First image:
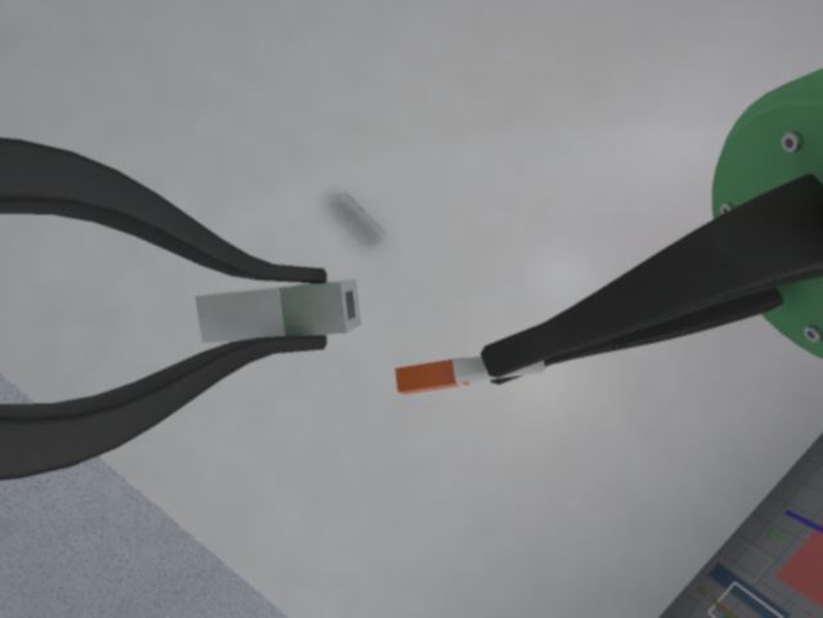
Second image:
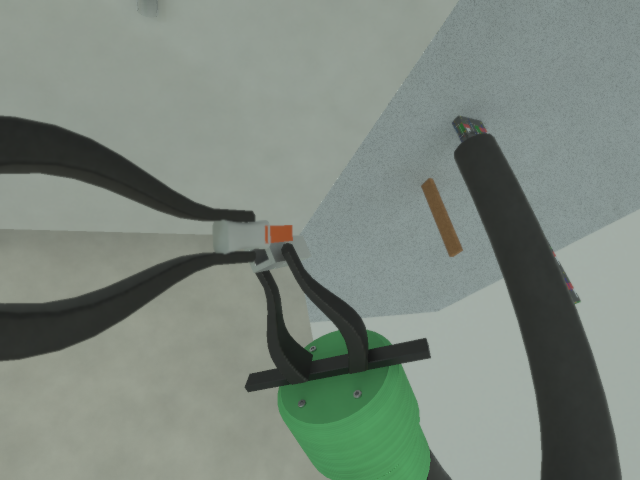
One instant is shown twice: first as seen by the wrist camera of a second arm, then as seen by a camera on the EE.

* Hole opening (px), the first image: (351, 304)
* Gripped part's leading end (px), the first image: (399, 381)
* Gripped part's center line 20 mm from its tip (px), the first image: (467, 371)
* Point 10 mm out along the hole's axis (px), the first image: (385, 302)
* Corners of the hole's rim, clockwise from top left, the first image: (345, 292), (354, 289), (357, 316), (348, 320)
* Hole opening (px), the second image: (259, 255)
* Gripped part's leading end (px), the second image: (286, 233)
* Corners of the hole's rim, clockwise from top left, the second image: (250, 250), (262, 244), (268, 259), (255, 265)
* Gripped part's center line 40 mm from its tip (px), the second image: (221, 237)
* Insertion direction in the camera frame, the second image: [0.37, -0.02, 0.93]
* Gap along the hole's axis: 11 mm
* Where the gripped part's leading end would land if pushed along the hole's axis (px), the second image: (297, 232)
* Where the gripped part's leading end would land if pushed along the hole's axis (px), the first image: (362, 383)
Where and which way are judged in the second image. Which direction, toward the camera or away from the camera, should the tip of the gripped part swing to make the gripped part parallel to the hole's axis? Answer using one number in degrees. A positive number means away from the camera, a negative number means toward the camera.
6.0
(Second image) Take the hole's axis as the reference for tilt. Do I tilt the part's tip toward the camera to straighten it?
No.
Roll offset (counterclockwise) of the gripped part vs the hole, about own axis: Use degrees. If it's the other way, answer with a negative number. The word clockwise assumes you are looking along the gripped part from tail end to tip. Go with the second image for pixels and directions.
-24.1
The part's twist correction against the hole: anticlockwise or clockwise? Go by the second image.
The twist correction is anticlockwise.
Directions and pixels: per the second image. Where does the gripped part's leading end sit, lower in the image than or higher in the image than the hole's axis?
Higher
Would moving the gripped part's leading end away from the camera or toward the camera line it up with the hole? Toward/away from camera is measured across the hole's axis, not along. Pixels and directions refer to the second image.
Away
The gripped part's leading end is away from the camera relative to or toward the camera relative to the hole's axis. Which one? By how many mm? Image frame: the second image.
Toward, 22 mm
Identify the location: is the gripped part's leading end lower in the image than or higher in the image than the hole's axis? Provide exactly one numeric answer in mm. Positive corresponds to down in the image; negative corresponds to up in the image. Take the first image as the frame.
23
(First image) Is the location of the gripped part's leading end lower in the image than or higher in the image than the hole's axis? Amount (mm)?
Lower, 23 mm
